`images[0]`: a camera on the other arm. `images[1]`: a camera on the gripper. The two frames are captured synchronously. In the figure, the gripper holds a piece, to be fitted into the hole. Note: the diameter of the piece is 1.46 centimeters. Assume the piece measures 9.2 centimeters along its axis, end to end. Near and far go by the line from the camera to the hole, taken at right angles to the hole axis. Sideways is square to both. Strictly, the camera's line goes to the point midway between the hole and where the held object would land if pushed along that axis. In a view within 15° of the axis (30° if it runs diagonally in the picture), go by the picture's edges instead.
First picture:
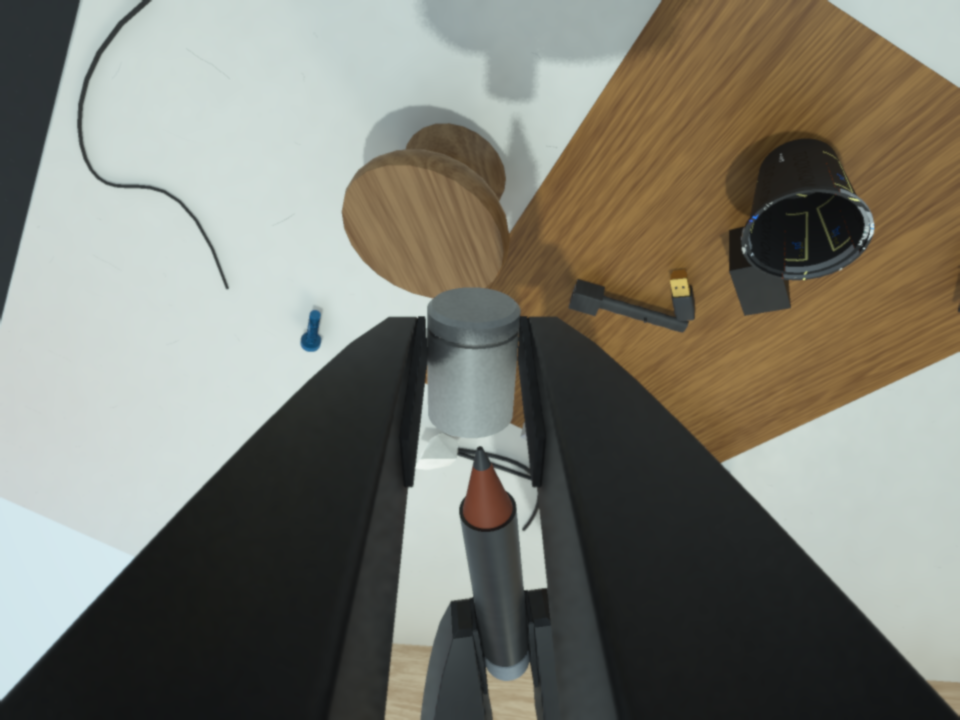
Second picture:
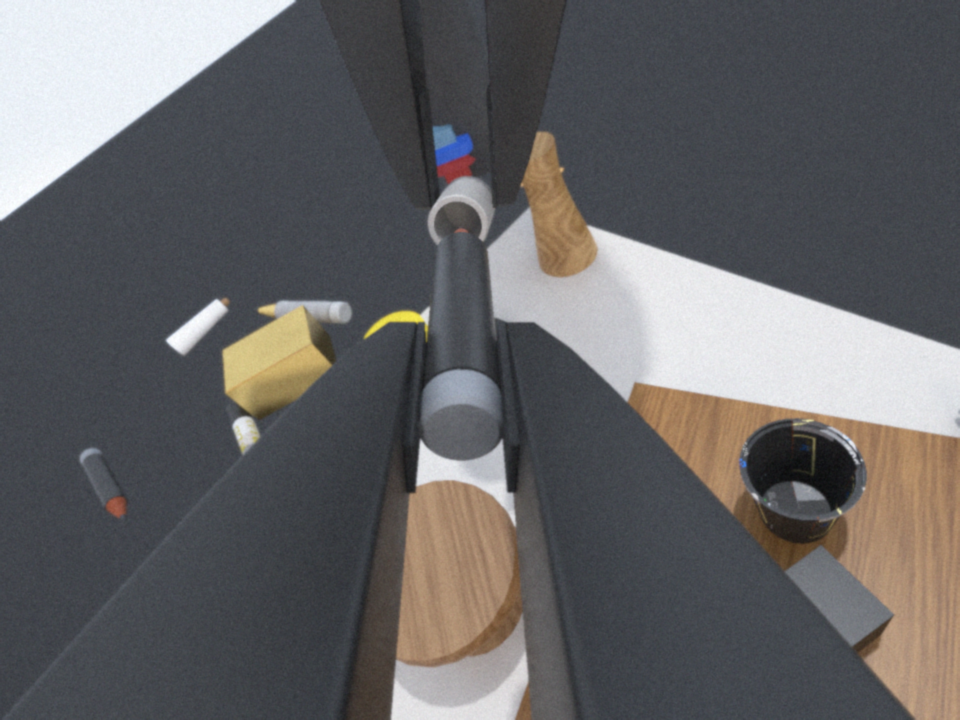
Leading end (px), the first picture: (479, 448)
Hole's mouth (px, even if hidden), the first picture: (470, 413)
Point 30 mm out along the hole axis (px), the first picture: (466, 511)
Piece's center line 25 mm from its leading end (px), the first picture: (489, 520)
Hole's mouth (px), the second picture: (457, 225)
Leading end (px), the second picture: (461, 229)
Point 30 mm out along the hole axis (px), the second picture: (441, 258)
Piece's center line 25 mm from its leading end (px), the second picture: (461, 264)
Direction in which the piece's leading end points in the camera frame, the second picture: [-0.02, -0.55, 0.84]
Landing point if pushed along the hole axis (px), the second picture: (465, 220)
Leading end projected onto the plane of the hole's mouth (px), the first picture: (481, 417)

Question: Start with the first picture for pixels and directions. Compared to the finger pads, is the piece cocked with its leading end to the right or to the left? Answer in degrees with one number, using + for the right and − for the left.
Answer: 0

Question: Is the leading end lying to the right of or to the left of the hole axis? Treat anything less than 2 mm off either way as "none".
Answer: Right

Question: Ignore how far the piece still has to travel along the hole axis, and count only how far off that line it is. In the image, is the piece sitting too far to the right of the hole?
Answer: Yes

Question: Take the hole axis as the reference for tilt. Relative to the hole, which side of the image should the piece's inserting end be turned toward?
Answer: Right

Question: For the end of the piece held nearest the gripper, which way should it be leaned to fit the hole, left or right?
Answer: left

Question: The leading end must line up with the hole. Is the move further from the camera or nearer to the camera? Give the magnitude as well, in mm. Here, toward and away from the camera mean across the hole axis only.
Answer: 1.4 mm further

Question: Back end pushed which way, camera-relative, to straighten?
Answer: Toward the camera.

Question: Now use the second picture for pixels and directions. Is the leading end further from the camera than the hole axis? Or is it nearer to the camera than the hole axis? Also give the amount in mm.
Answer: 2.5 mm nearer
